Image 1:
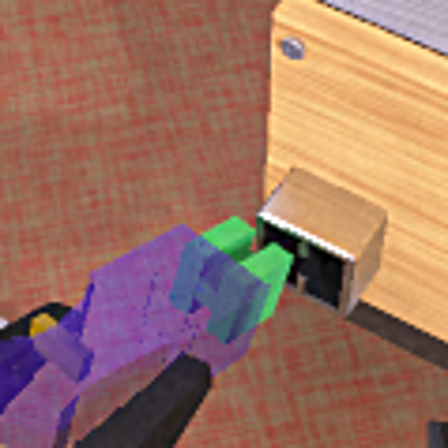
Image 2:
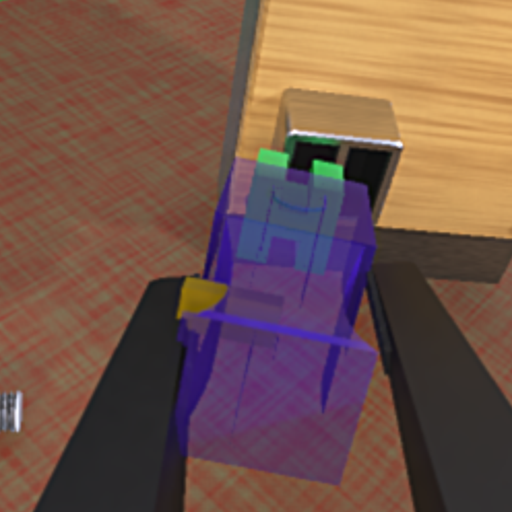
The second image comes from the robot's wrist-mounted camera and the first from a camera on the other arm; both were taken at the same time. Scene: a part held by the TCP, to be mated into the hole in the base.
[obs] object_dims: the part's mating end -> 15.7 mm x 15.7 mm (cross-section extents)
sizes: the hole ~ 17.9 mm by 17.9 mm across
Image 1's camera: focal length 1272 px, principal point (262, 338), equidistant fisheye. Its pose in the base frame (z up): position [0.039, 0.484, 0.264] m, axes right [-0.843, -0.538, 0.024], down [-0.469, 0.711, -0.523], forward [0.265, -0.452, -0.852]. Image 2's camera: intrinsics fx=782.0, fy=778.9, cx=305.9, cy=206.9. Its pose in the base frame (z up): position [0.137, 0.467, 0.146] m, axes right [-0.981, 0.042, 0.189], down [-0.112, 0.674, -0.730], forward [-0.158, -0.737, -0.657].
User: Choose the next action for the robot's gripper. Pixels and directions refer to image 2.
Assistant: Tilt the part's rear end 3° to the right and 23° away from the viewer, pivoting on its leading end. Twist it 2° anticlockwise, as seen from its rear end. Move the part 8.3 mm to the right and 2.1 mm away from the viewer. Then guide it straight in.

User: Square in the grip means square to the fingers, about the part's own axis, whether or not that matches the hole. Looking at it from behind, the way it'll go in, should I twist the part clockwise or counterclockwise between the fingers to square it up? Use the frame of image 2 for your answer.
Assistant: counterclockwise

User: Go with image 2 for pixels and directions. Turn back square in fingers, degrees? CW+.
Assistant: -15°
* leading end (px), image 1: (256, 264)
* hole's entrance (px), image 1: (301, 267)
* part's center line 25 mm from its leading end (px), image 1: (178, 311)
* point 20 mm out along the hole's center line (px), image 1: (251, 337)
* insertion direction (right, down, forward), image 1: [0.51, -0.72, 0.46]
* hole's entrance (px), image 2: (334, 183)
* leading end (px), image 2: (292, 194)
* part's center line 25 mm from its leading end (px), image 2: (287, 244)
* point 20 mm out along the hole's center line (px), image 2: (345, 256)
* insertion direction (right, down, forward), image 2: [-0.07, -0.68, 0.73]
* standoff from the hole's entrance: 4.0 mm
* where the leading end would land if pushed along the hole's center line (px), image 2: (291, 180)
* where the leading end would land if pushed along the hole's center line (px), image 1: (266, 250)

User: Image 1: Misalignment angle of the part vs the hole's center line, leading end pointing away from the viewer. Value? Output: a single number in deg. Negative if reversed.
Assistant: 18
